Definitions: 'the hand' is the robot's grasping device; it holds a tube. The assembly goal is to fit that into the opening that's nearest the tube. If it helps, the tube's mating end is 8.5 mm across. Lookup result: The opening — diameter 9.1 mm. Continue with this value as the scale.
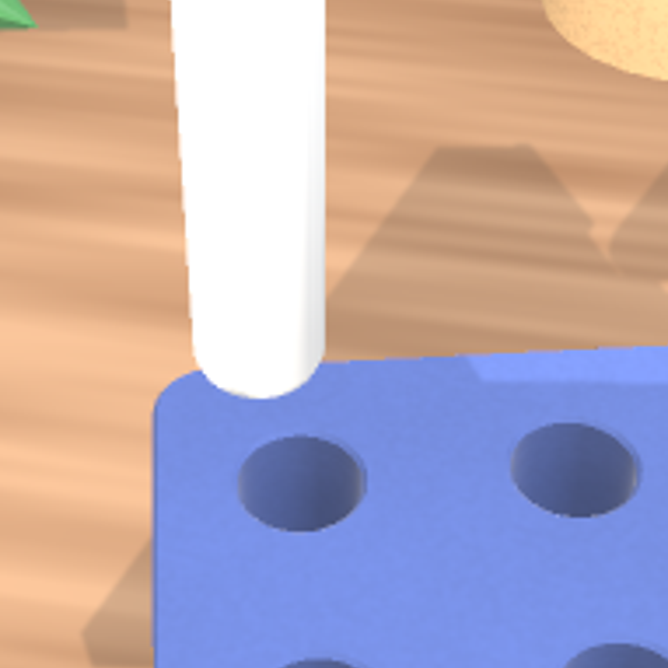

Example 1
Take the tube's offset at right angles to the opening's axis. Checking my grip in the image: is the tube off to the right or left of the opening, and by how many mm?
Left, 2.6 mm
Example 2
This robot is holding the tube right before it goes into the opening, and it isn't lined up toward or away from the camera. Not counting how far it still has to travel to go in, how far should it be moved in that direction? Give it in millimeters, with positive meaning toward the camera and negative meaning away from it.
-3.7 mm
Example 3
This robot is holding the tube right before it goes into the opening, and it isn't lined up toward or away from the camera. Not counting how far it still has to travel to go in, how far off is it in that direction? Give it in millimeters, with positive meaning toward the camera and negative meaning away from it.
+3.7 mm
